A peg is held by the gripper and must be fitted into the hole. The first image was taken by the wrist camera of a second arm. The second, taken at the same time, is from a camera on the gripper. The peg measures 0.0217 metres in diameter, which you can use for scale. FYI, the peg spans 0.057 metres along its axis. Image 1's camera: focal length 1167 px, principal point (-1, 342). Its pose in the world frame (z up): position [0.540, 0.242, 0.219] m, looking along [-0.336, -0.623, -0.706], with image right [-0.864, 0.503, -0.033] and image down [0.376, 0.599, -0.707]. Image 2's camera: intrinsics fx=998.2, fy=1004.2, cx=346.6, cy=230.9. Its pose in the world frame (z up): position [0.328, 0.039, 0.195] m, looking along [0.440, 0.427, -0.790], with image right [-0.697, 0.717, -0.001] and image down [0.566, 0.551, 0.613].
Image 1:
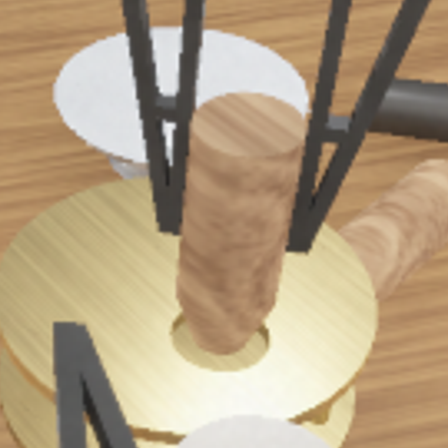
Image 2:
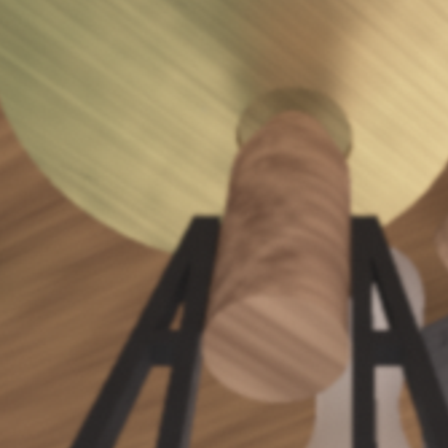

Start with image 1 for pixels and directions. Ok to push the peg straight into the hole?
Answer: Yes. It's lined up and straight, so push it straight in.
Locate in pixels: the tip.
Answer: (219, 335)
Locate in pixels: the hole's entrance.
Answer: (220, 336)
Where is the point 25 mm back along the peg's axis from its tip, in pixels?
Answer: (231, 250)
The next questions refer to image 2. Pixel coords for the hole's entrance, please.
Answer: (294, 138)
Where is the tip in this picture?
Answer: (294, 138)
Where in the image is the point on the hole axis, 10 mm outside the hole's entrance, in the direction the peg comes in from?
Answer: (292, 168)
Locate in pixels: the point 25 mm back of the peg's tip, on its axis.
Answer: (287, 218)
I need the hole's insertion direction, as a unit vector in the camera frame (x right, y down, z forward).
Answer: [0.00, -0.61, 0.79]
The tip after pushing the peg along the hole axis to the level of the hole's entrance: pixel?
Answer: (294, 138)
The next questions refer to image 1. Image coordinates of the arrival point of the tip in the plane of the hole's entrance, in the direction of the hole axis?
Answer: (219, 336)
